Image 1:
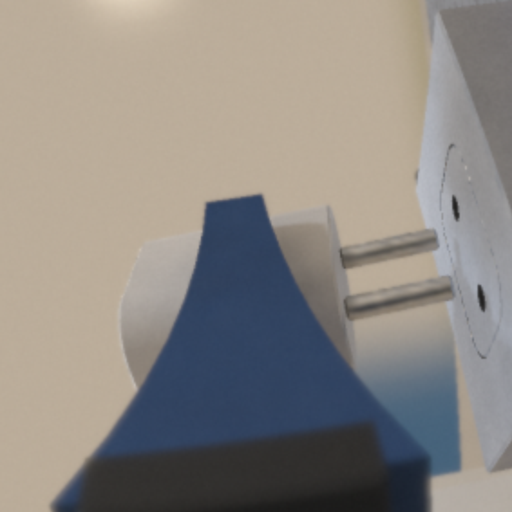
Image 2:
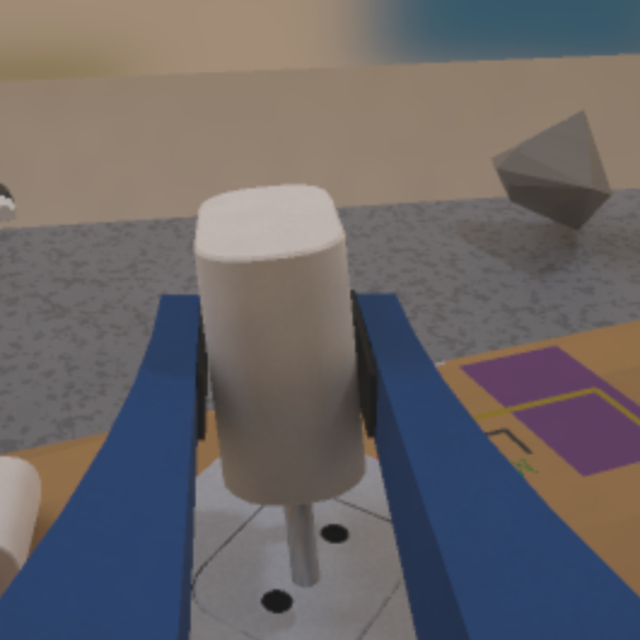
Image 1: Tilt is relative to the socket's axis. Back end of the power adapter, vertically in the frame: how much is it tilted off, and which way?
2°, down
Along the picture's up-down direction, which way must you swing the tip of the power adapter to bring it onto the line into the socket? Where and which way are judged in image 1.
Downward
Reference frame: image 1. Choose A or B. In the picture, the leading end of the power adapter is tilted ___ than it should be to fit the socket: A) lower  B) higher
B
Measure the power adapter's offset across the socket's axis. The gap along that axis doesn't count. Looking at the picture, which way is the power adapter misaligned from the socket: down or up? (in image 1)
Down
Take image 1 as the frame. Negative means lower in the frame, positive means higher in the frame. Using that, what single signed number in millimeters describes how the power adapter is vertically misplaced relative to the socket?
-0.9 mm
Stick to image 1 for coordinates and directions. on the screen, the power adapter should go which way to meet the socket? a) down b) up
b
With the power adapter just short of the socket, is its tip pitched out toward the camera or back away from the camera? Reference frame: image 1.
Out toward the camera
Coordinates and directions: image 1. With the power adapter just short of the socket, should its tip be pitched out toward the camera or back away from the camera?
Back away from the camera
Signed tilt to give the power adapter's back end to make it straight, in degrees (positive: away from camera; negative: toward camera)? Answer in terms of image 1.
-8°
